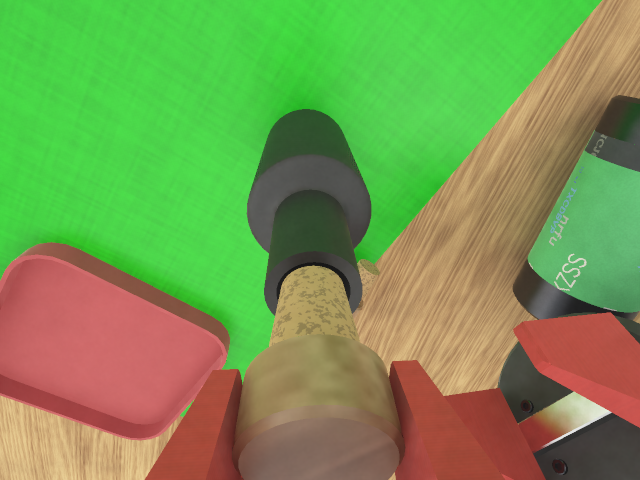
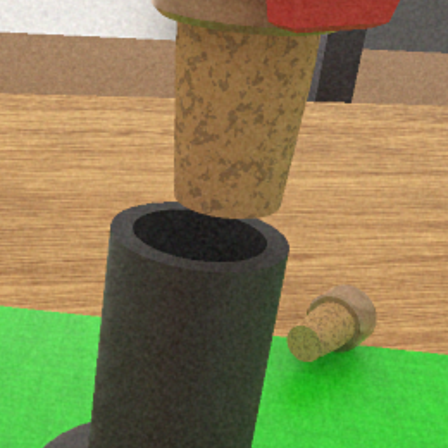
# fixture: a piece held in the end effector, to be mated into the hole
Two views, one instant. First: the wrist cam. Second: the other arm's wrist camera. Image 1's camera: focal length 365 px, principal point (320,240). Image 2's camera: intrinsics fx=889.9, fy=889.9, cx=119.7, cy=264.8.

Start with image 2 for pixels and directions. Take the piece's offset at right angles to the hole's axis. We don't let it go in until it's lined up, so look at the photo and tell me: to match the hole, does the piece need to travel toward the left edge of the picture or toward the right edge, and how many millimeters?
Toward the left edge, 2.8 mm
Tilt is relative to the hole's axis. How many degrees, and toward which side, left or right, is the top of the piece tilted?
2 degrees, left
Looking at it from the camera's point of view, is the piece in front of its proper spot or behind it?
behind
